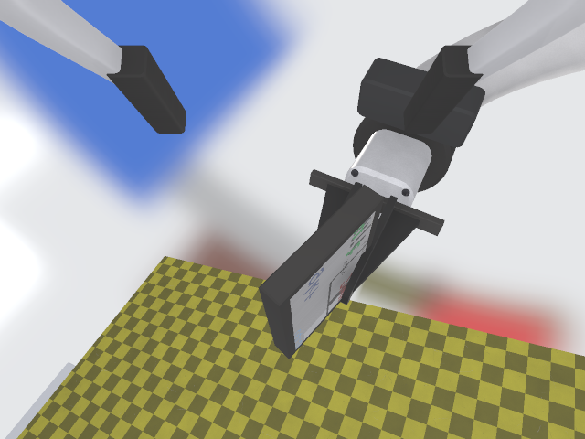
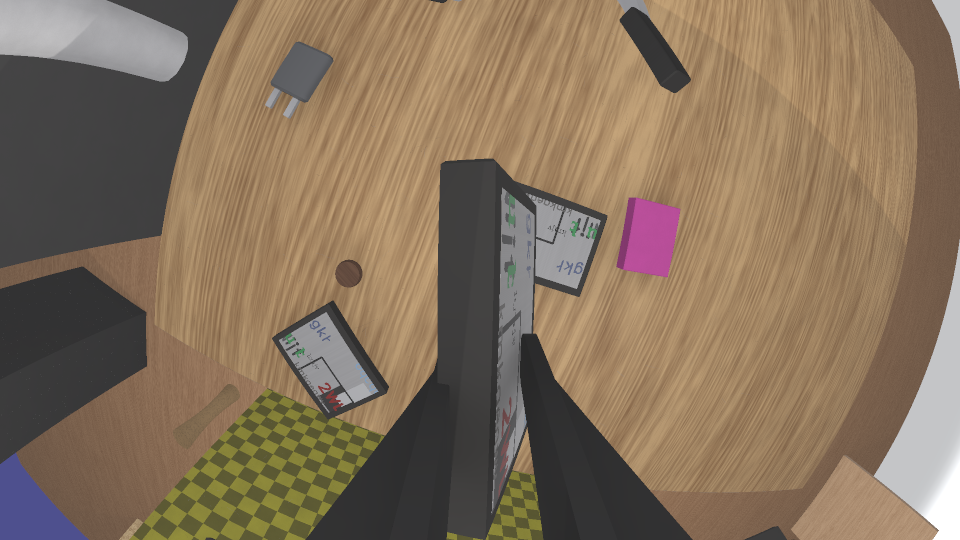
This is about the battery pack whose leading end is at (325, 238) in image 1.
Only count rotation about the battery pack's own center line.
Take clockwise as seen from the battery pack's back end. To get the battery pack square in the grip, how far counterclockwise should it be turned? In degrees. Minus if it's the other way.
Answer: -16
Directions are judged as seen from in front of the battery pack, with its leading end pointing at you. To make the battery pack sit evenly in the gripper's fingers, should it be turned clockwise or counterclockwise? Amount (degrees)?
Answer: 16° counterclockwise
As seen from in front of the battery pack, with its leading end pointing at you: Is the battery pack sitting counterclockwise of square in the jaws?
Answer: no
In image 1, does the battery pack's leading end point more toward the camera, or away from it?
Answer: toward
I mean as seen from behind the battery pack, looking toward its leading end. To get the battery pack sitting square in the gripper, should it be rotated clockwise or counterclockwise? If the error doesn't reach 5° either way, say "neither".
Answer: clockwise
